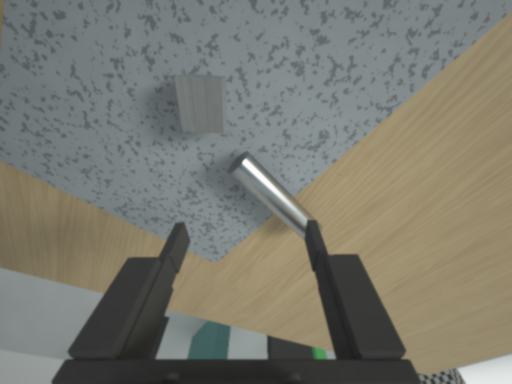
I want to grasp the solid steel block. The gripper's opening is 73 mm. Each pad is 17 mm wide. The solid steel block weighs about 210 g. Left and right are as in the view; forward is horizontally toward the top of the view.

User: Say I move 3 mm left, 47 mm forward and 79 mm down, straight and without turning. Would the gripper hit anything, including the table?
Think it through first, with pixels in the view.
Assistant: Path of the gripper's tip: [246, 230] to [245, 119]
Height above the table: 88 mm to 9 mm
After 76 mm, a finger hits the solid steel block at [196, 124].
Answer: Yes
